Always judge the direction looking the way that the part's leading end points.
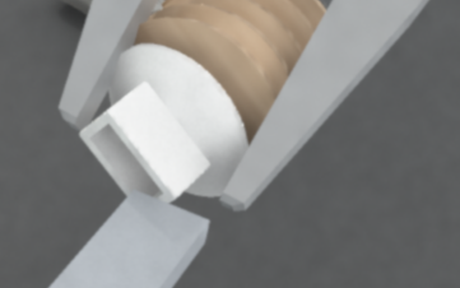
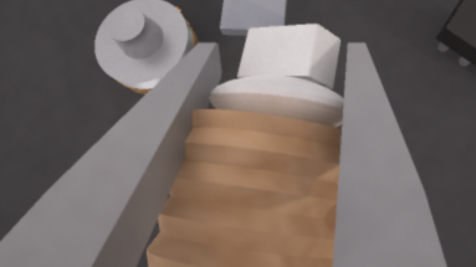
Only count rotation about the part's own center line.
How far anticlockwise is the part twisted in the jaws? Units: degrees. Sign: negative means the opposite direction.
28
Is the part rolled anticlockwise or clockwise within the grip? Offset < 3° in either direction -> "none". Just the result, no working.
anticlockwise
